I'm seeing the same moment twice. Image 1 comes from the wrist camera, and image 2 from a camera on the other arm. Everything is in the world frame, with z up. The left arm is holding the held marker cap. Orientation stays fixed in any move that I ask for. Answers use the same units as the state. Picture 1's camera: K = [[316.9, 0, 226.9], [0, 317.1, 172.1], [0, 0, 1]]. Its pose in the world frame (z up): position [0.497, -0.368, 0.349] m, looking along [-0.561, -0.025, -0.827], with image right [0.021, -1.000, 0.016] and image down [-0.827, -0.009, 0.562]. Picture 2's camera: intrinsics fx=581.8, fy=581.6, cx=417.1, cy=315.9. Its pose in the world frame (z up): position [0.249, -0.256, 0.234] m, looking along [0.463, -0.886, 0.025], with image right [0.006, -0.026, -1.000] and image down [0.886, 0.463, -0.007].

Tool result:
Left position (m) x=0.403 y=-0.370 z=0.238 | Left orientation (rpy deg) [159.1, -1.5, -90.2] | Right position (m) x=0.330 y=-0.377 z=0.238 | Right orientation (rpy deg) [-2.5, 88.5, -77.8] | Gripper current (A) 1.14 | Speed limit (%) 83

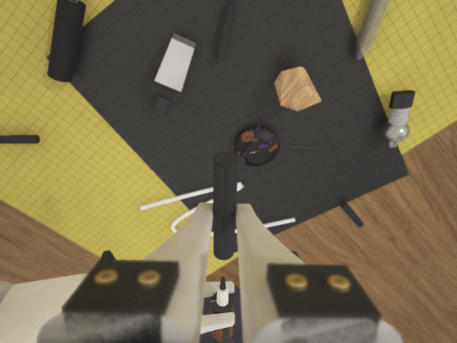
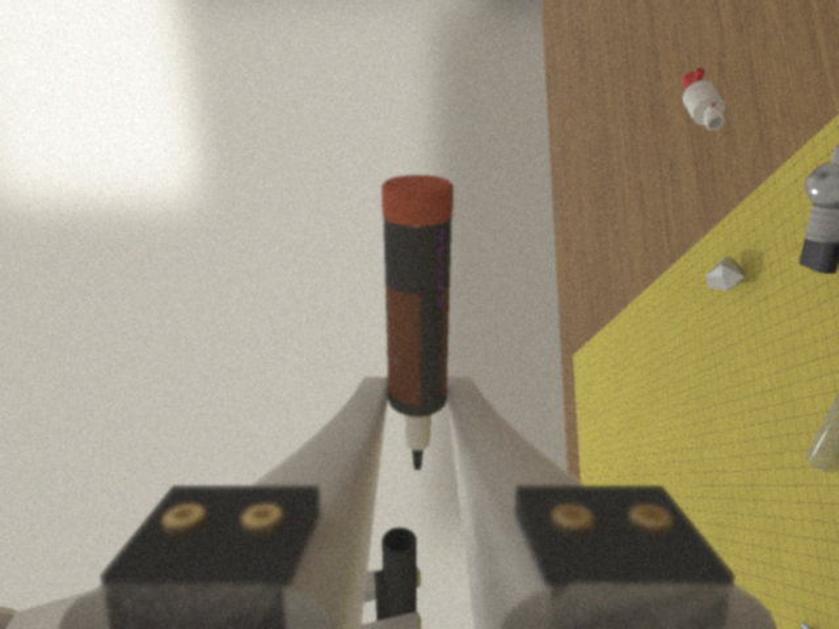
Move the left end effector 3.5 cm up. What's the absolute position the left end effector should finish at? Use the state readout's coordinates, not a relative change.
x=0.403 y=-0.370 z=0.273

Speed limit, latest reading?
83%
